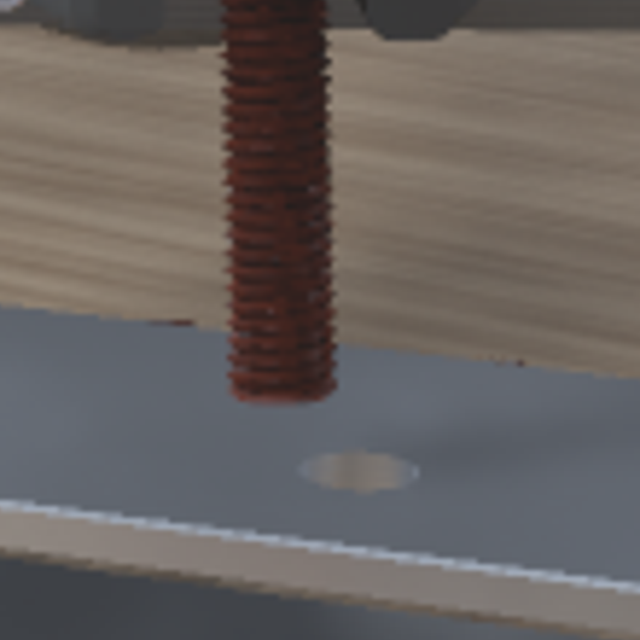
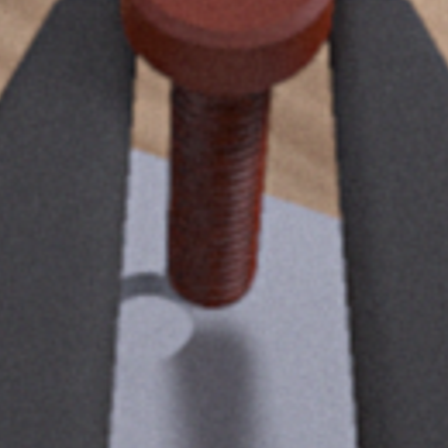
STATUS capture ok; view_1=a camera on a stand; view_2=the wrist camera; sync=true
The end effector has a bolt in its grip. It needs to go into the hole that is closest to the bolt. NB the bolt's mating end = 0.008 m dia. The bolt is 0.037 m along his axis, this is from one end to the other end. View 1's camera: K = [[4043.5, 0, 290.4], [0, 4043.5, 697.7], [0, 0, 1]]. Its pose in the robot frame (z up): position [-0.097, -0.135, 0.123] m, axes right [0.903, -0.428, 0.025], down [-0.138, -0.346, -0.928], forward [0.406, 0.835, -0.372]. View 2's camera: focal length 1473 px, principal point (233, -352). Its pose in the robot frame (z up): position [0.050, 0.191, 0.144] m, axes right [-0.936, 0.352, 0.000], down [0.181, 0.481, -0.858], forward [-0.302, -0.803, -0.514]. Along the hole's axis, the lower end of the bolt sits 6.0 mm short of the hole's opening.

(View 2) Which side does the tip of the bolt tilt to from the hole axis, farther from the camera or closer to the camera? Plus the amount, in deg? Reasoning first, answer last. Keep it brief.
If it were straight, the bolt would be seen about 36° from end-on
It's seen about 33° from end-on
Its back end leans 36 - 33 = 3° closer to the camera, so its tip points farther from the camera
So: Farther, 3 degrees
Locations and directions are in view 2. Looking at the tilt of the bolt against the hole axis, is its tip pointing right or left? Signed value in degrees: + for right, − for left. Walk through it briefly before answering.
Tip at (211, 269)
30 mm back along its center line: (225, 25)
If it were straight, that would be at (208, 9)
The difference has a component of 16.1 px right
At about 13.59 px/mm, that's 16.1 / 13.59 = 1.2 mm
Its back end leans asin(1.2 / 30) = 2° that way, so its tip points left
So: -2
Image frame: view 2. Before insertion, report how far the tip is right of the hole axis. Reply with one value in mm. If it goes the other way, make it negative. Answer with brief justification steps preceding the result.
Tip at (211, 269), hole at (145, 316)
Gap along the axis ≈ 6.0 mm
Pushed straight in, it lands at (211, 314)
Its miss has a component of 66.6 px right
Scale that way ≈ 11.58 px/mm
Offset = 66.6 / 11.58 = 5.8 mm
So: 5.8
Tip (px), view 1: (282, 392)
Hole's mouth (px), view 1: (359, 470)
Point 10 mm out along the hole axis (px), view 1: (364, 338)
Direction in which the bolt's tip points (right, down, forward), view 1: [0.02, 0.94, 0.33]
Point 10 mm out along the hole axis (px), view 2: (141, 240)
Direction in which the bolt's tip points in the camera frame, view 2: [-0.04, 0.83, 0.56]
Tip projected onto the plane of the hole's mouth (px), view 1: (280, 472)
